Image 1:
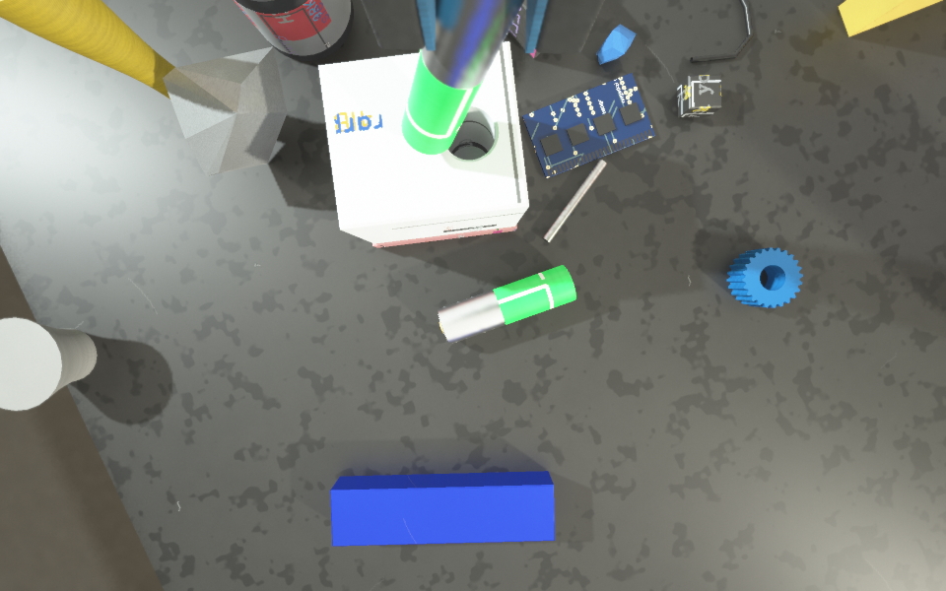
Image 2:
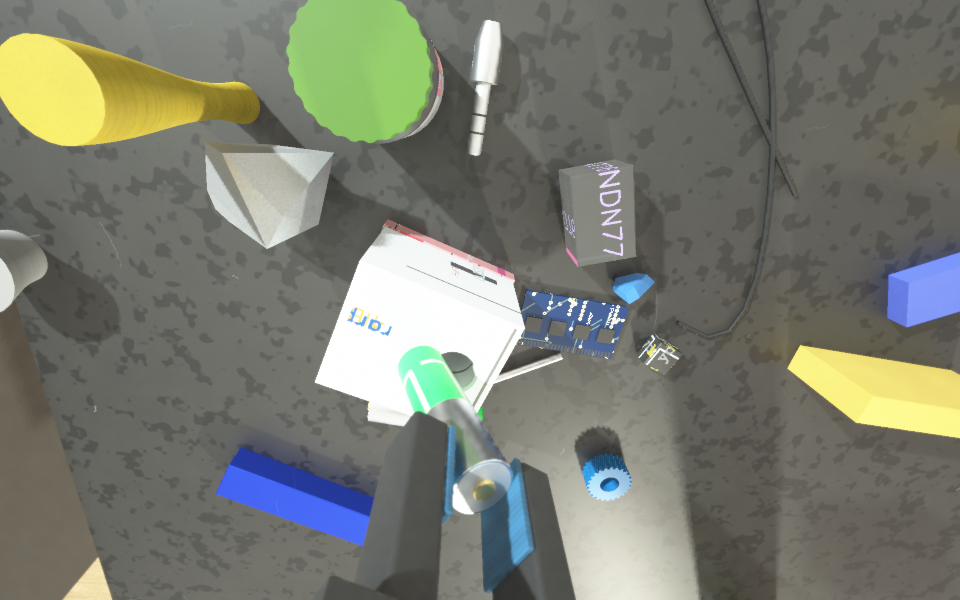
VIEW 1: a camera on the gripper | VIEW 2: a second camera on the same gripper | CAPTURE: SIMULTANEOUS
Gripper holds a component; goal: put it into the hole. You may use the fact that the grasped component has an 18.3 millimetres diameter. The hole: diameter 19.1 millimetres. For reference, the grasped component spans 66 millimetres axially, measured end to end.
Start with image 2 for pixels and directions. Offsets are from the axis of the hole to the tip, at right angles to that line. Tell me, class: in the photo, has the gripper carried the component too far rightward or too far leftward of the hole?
It has carried it too far leftward.
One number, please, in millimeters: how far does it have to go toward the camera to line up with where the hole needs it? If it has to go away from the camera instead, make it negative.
-4.7 mm
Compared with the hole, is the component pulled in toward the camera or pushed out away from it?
Pulled in
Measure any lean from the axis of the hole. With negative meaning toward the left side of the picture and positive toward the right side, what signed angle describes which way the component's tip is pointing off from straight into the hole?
-21°
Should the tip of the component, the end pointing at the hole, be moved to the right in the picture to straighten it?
Yes
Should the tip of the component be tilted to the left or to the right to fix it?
The tip should be tilted to the right.
